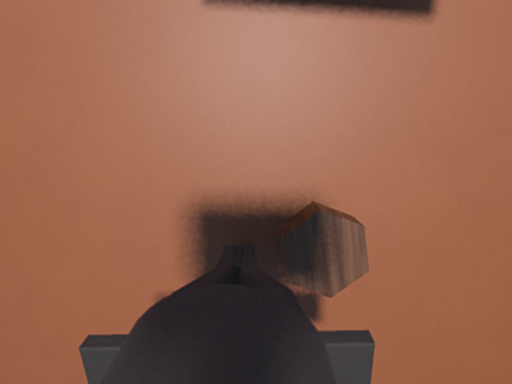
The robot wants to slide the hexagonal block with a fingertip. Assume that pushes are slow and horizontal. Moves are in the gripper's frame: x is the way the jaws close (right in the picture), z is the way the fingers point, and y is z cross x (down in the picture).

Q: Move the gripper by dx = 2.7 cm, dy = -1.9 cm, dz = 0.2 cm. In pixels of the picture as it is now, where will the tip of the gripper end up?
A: [292, 226]

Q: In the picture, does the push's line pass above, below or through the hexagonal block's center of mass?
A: Above it

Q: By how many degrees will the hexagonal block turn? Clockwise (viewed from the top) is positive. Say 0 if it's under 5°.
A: 21
